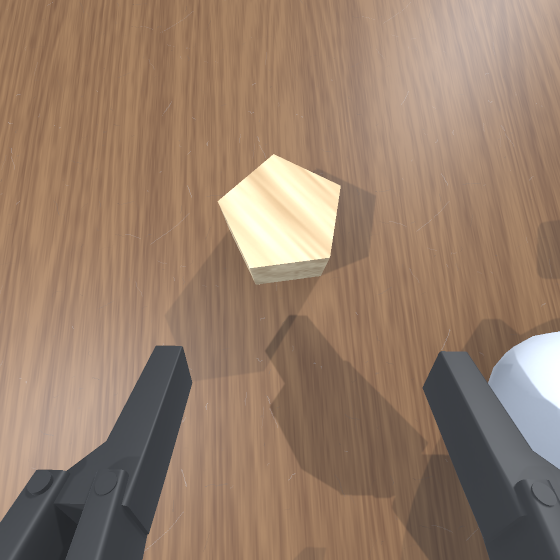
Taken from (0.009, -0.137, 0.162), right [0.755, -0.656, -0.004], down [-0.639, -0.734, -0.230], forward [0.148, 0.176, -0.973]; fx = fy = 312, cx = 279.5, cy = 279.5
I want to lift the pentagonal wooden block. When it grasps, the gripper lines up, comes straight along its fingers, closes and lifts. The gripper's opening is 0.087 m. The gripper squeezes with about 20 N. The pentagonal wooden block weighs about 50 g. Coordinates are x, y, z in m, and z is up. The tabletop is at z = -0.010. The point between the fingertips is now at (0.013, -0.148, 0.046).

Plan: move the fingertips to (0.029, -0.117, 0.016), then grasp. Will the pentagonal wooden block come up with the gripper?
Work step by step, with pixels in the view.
Open fingertips: (195, 290) and (377, 293)
Their height above the table: 0.026 m
Way in: clear.
Between the pads: nothing. They close 0.003 m short of it.
Answer: No
